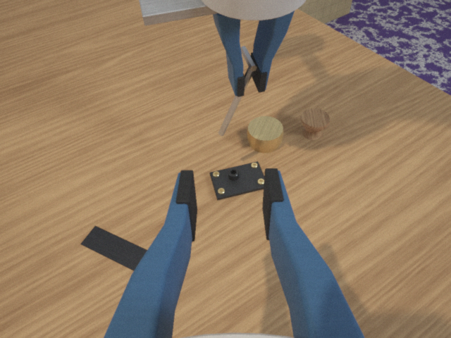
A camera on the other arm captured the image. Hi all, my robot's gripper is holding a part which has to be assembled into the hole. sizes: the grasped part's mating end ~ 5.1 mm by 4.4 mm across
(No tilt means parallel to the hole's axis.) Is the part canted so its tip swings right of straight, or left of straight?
Left

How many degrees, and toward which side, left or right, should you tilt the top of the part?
23 degrees, left
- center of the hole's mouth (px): [233, 172]
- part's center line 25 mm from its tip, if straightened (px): [218, 111]
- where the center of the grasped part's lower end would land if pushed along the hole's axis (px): [223, 167]
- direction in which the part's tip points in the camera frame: [-0.35, 0.66, 0.67]

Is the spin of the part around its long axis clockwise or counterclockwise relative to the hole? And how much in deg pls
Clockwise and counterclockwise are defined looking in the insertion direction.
Unclear from this view: somewhere between 17° clockwise and 37° counterclockwise. I'd look again from closer, or from another side.
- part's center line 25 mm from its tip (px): [231, 111]

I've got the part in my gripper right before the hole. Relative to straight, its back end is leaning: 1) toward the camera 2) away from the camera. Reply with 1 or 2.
2

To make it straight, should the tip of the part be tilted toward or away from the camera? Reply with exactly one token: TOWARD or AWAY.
AWAY
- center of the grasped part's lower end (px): [220, 134]

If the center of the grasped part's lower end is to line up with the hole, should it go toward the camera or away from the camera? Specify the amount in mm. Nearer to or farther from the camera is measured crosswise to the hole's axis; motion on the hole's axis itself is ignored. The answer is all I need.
6 mm toward

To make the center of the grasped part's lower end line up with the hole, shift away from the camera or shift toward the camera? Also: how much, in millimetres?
6 mm toward
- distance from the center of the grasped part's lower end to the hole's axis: 11 mm
